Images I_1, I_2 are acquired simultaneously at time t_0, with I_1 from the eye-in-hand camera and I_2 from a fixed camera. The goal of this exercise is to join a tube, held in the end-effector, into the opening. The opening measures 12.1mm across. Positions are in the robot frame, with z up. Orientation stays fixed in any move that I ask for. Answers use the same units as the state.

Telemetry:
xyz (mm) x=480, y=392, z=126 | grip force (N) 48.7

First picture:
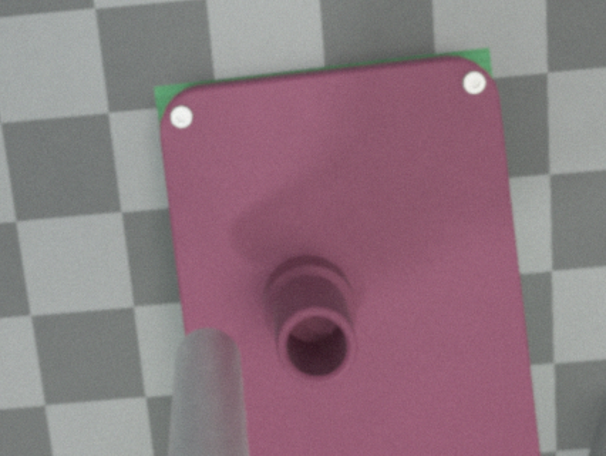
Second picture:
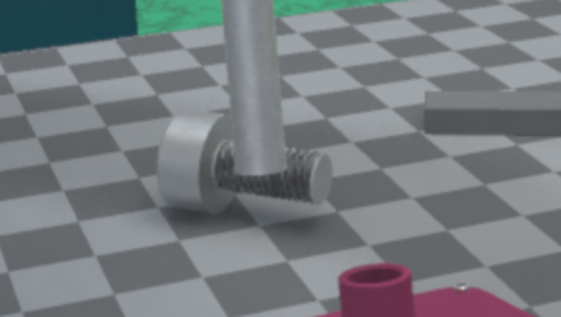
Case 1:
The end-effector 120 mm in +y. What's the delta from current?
x=0, y=120, z=0
